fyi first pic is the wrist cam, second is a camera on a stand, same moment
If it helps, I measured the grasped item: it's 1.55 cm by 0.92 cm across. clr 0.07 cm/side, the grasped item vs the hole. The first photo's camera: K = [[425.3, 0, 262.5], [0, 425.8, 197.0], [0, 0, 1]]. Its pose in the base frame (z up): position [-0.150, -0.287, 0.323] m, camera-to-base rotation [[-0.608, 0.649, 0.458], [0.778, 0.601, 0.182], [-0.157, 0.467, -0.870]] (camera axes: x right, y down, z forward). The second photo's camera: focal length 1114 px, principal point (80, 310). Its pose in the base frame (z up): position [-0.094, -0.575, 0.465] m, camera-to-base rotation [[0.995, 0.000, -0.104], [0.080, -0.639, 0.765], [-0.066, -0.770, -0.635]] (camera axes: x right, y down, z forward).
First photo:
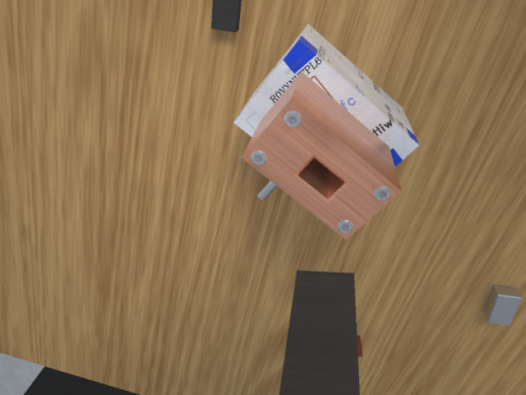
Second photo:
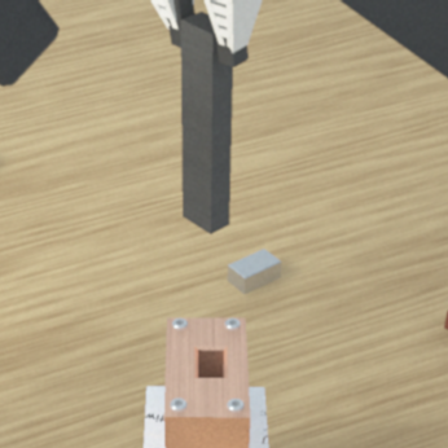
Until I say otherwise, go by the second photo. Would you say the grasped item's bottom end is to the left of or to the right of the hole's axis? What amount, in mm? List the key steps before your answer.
Tip at (205, 220), hole at (211, 361)
Gap along the axis ≈ 67.2 mm
Pushed straight in, it lands at (204, 357)
Its miss has a component of 6.2 px left
Scale that way ≈ 2.49 px/mm
Offset = 6.2 / 2.49 = 2.5 mm
Answer: 2.5 mm left
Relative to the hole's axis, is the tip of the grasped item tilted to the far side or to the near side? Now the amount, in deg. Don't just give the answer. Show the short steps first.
Tip at (205, 220)
50 mm back along its center line: (206, 99)
If it were straight, that would be at (206, 99)
The difference has a component of 0.0 px to the near side
At about 1.46 px/mm, that's 0.0 / 1.46 = 0.0 mm
Its back end leans asin(0.0 / 50) = 0° that way
Answer: 0 degrees
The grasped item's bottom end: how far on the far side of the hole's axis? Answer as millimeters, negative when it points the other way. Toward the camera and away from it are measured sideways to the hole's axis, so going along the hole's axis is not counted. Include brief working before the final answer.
The second photo: tip at (205, 220), hole at (211, 361)
The first photo: tip at (325, 284), hole at (321, 180)
Let g be the gap along the axis, d the offset away from the second photo's camera, and s the offset to the right in the second photo
s ≈ -2.5 mm
In the second photo it looks 51.5 mm out along the axis: 0.74 g + 0.67 d = 51.5
In the first photo it looks 3.6 mm across the axis (right is positive): 0.79 d - 0.61 s = 3.6
Solving: g = 67.2 mm, d = 2.6 mm
Answer: 2.6
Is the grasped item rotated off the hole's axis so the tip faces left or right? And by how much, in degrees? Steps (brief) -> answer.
Tip at (205, 220)
50 mm back along its center line: (206, 99)
If it were straight, that would be at (206, 99)
The difference has a component of 0.0 px left
At about 2.98 px/mm, that's 0.0 / 2.98 = 0.0 mm
Its back end leans asin(0.0 / 50) = 0° that way
Answer: 0 degrees
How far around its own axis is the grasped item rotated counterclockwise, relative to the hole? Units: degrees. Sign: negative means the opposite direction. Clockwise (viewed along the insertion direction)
42
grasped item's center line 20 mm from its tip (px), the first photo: (322, 339)
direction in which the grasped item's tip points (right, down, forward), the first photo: [0.16, -0.47, 0.87]
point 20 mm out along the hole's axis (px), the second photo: (211, 323)
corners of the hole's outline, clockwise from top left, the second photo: (197, 347), (224, 347), (224, 376), (197, 375)
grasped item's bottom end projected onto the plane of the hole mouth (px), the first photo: (329, 180)
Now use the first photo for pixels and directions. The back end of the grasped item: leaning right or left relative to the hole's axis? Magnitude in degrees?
0 degrees
